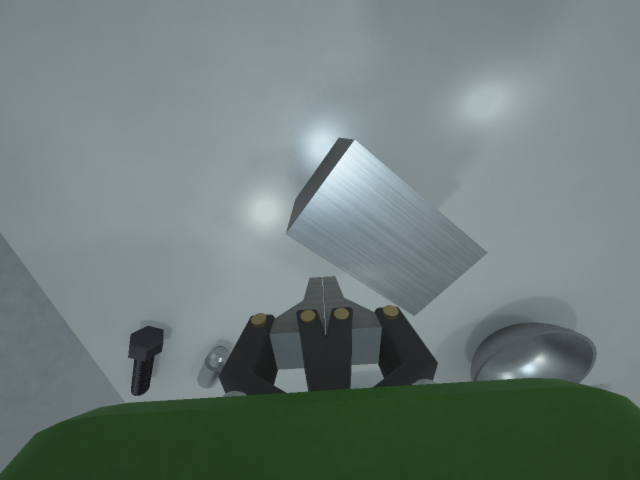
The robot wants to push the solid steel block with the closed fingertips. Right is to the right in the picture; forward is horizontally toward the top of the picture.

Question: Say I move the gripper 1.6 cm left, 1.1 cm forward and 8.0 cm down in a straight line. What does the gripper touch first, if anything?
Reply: The solid steel block
